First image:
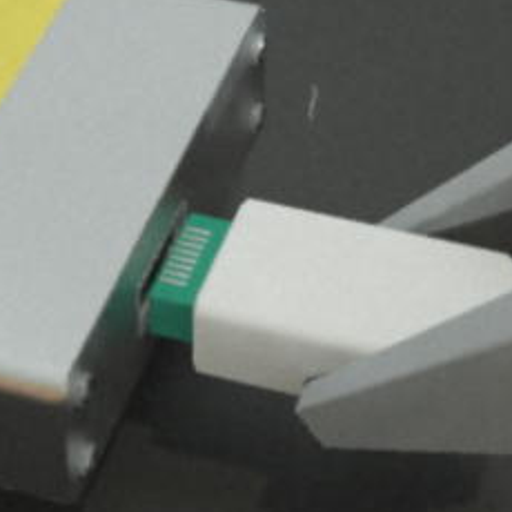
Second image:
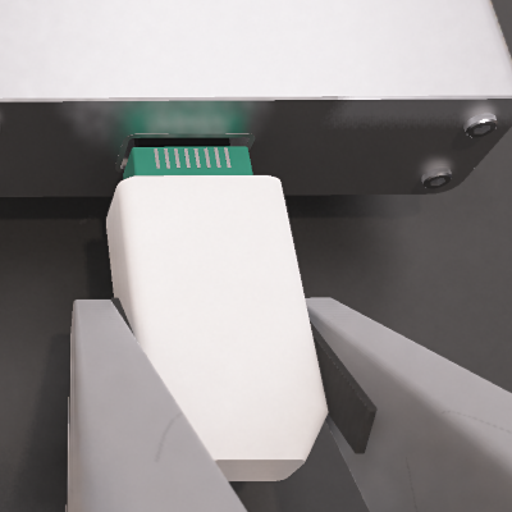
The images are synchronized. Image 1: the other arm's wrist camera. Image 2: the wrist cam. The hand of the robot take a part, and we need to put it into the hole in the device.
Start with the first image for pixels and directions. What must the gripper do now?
It's lined up and straight, so guide it straight in.
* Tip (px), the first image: [169, 272]
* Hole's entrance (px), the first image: [162, 268]
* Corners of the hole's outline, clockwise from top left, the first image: [183, 205], [183, 247], [140, 333], [139, 291]
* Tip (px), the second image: [184, 160]
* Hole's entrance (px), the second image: [183, 153]
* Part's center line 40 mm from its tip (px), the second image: [222, 408]
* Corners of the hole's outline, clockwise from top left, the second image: [129, 137], [250, 136], [234, 168], [119, 169]
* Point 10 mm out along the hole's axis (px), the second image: [192, 209]
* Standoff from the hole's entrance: 1.1 mm
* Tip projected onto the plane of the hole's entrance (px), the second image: [183, 154]
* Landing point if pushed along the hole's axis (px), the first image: [162, 270]
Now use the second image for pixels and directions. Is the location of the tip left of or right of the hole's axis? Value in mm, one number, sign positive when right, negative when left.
-0.1
